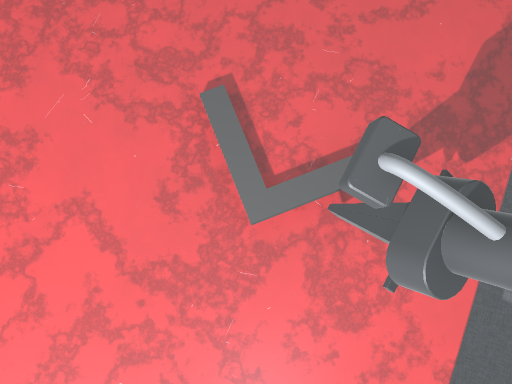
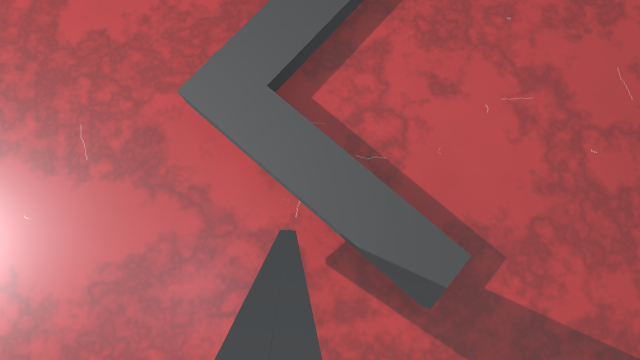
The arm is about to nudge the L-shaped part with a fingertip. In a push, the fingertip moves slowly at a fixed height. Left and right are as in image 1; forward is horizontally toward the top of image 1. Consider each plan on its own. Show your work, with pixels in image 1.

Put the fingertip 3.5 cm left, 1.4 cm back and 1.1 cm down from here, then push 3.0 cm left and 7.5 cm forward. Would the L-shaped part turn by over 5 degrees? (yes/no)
Center of mass: (273, 166)
Path: (299, 224) to (271, 158)
Looking along the push, its line passes 0.2 cm right of the center of mass.
That leaves almost no lever to turn it.
Answer: no

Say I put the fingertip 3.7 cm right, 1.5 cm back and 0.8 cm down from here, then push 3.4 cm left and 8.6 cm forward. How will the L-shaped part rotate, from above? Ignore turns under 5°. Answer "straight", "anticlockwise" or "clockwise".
Center of mass: (273, 166)
Path: (365, 224) to (332, 148)
Looking along the push, its line passes 6.9 cm right of the center of mass.
Pushing on the right turns it counterclockwise.
Answer: anticlockwise

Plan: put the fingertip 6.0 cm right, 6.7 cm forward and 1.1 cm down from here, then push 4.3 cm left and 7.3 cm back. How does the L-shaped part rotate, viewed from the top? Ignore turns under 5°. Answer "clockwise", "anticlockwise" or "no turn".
Center of mass: (273, 166)
Path: (382, 153) to (346, 217)
Looking along the push, its line passes 9.8 cm left of the center of mass.
Pushing on the left turns it clockwise.
Answer: clockwise

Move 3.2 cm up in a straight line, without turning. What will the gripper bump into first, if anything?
Path of the gripper's tip: (332, 209) to (336, 204)
Height above the table: 1.7 cm to 4.8 cm
Nothing is in the way.
Answer: Nothing

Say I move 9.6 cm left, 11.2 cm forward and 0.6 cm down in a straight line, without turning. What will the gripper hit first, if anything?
Path of the gripper's tip: (332, 209) to (244, 113)
Height above the table: 1.7 cm to 1.1 cm
After 2.1 cm, a finger hits the L-shaped part at (322, 195).
Answer: The L-shaped part
